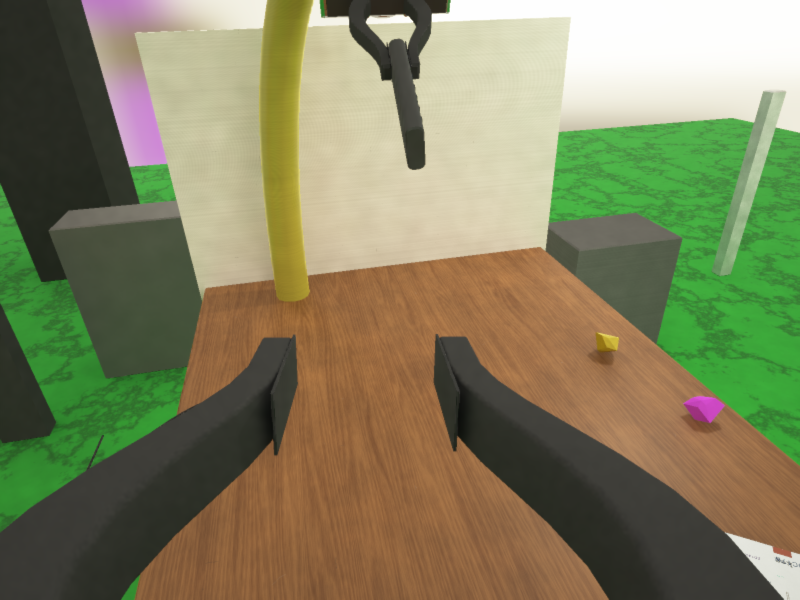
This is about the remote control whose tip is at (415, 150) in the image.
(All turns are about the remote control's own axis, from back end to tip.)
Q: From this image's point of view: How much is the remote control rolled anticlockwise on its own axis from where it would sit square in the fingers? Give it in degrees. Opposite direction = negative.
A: 5
